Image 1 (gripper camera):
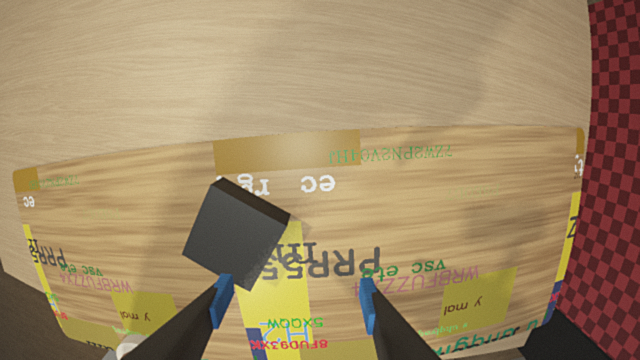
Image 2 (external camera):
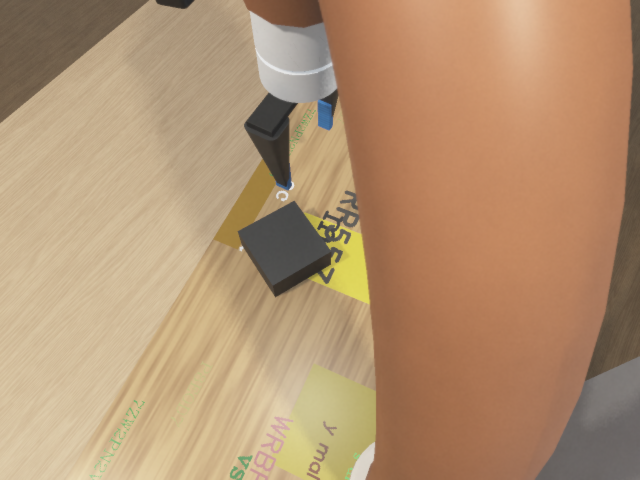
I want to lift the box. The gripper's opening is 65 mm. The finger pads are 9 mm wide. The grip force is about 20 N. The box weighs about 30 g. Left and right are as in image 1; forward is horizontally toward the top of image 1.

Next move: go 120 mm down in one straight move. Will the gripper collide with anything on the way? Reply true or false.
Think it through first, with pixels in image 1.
Path of the gripper's tip: (295, 287) to (304, 214)
Height above the table: 96 mm to -24 mm
After 67 mm, a finger hits the box at (249, 229).
Answer: true
